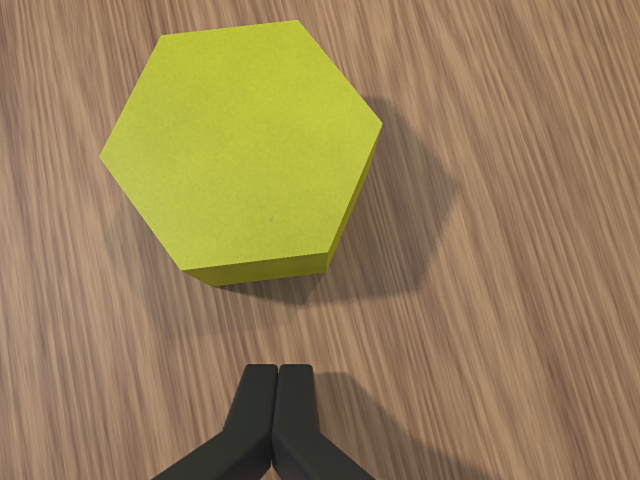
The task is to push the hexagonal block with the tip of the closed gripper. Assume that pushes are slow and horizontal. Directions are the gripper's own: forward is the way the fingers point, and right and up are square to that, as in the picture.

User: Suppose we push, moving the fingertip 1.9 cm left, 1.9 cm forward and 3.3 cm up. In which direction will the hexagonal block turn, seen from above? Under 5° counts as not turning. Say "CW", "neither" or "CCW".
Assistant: CW
